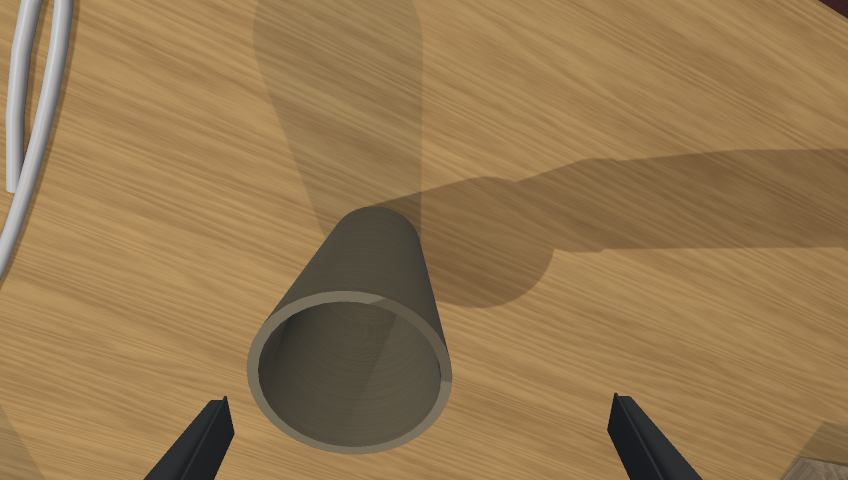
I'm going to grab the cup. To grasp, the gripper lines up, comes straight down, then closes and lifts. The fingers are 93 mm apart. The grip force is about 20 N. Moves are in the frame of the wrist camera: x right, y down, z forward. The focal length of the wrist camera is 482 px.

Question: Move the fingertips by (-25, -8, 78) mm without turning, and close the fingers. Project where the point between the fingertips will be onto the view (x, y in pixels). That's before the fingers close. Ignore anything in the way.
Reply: (361, 324)

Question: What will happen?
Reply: It's held firmly, and lifts cleanly.
